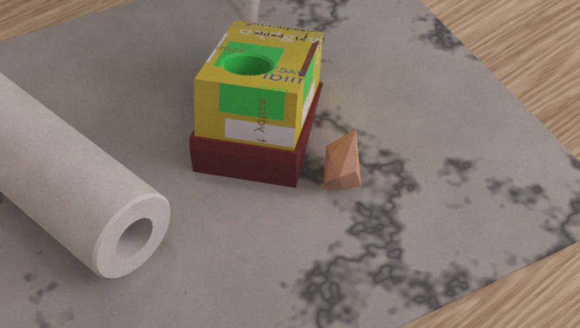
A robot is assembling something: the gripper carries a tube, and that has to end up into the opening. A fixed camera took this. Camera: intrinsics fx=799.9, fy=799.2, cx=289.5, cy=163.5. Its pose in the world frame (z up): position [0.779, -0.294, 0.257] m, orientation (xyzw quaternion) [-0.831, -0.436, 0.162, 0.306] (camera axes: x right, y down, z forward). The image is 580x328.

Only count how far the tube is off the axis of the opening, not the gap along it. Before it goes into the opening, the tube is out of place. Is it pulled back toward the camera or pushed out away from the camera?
Pushed out

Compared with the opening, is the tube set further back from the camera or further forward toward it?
Further back

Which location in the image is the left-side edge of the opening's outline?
(222, 62)

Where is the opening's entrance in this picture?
(247, 63)

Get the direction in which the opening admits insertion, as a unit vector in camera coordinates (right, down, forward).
[-0.06, 0.84, 0.53]

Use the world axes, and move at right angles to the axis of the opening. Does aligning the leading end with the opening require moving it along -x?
No

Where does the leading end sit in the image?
(251, 24)

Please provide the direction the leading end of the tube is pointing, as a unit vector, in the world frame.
[0.55, -0.07, -0.83]

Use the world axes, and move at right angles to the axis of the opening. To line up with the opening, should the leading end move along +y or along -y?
-y

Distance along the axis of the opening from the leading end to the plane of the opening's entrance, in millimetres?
16 mm

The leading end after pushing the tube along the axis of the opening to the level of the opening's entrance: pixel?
(250, 60)

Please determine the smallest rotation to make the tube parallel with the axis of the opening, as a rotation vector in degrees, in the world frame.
[-7, 21, -6]

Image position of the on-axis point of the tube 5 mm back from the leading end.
(248, 12)

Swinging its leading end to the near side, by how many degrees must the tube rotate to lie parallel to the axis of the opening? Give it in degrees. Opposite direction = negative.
-14

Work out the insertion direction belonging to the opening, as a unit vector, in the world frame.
[0.21, -0.22, -0.95]

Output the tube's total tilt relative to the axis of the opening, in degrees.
23
